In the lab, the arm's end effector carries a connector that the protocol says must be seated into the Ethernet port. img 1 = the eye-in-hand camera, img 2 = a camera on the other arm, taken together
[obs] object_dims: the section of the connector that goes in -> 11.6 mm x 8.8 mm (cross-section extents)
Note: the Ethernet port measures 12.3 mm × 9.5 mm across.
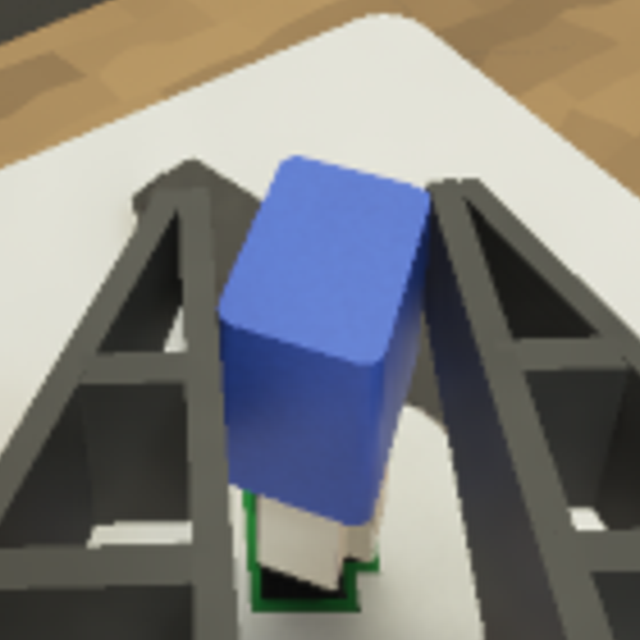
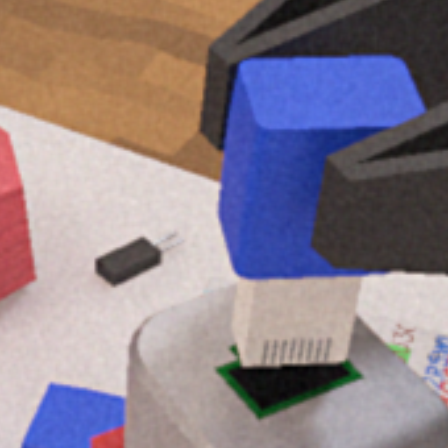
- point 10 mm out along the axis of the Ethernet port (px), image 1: (303, 464)
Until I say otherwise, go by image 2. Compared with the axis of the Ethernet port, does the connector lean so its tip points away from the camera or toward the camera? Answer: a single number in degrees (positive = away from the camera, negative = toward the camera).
1
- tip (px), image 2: (287, 344)
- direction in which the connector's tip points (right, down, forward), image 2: [-0.05, 0.76, 0.65]
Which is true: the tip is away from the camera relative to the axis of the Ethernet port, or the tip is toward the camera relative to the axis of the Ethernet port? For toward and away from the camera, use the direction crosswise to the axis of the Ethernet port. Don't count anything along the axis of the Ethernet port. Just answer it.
away
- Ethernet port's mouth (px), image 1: (297, 532)
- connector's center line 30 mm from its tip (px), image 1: (326, 291)
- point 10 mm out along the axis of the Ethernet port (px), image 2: (297, 306)
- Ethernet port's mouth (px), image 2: (289, 373)
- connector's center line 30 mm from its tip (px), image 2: (325, 128)
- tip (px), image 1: (315, 516)
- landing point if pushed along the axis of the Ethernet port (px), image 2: (285, 364)
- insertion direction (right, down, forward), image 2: [-0.02, 0.77, 0.64]
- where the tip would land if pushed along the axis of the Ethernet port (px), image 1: (313, 536)
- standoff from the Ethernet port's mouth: 3 mm
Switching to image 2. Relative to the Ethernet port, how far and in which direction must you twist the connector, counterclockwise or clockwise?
Twist it 22° counterclockwise.
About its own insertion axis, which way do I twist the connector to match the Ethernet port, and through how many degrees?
Counterclockwise, through 22 degrees.
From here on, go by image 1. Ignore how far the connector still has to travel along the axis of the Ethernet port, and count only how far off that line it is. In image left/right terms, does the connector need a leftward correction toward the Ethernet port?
Yes
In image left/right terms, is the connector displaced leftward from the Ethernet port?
No
